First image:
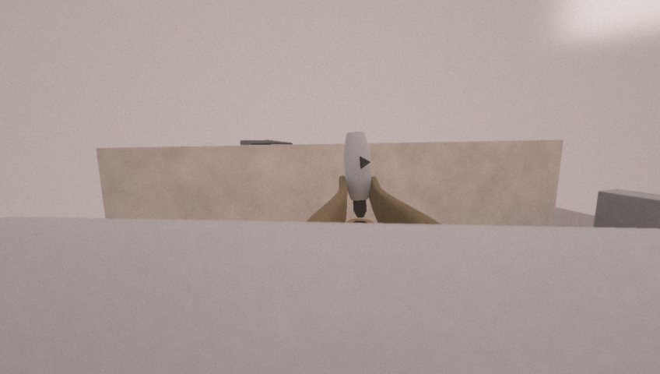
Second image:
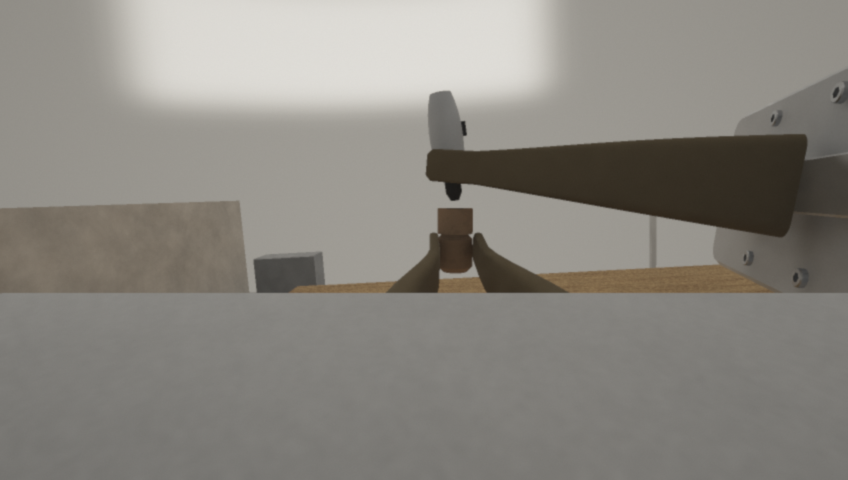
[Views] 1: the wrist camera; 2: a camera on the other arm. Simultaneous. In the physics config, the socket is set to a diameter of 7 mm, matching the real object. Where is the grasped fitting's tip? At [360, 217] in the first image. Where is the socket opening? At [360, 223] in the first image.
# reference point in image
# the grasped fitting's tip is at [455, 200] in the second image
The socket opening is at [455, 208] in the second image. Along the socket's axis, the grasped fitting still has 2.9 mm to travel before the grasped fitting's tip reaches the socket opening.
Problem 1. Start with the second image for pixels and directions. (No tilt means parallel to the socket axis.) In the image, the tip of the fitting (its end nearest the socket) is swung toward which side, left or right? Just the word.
right
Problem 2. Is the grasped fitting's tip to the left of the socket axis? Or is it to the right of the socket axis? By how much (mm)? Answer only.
left, 0.1 mm
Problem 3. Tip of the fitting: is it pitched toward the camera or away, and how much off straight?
Away, 2°
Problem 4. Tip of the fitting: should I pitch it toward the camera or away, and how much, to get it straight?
Toward, 2°
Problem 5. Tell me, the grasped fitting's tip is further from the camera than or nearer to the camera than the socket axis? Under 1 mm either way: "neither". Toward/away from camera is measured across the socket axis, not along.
neither
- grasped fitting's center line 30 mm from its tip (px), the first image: [356, 152]
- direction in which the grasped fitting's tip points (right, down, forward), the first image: [0.07, 0.99, 0.09]
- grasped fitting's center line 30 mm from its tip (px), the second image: [443, 118]
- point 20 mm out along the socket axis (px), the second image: [455, 154]
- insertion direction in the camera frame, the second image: [0.00, 0.99, 0.11]
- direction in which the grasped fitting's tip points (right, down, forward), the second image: [0.15, 0.98, 0.14]
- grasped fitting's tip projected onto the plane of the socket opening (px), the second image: [455, 208]
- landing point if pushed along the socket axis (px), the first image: [360, 223]
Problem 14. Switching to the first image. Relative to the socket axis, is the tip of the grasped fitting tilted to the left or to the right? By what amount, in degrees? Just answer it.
right, 5 degrees
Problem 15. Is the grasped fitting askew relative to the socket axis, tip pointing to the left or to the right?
right
